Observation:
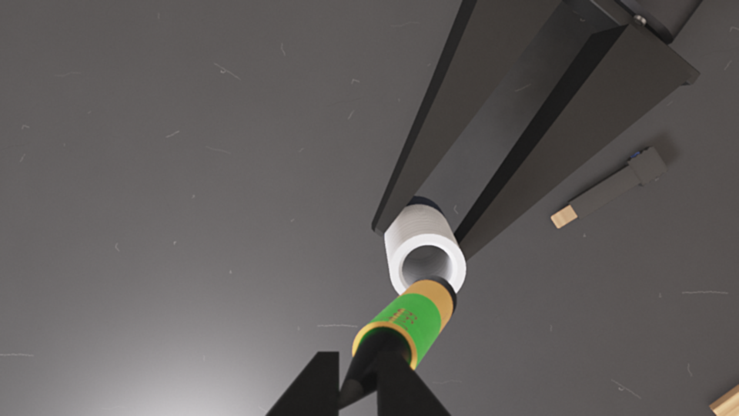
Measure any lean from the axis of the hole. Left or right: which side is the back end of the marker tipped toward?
Left

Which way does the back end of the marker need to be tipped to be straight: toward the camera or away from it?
The back end needs to be tipped away from the camera.

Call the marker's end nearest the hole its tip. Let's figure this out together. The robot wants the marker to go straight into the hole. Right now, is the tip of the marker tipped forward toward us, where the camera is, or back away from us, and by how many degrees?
Back away from us, 14.0 degrees.

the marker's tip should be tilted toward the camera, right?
yes

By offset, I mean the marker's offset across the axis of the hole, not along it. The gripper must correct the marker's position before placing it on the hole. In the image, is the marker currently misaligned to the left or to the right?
To the left

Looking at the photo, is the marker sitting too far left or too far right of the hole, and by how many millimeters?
Too far left, 1 mm

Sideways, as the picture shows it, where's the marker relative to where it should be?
Too far left

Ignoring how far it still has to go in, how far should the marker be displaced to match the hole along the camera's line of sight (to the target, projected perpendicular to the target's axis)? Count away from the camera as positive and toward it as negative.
-1 mm
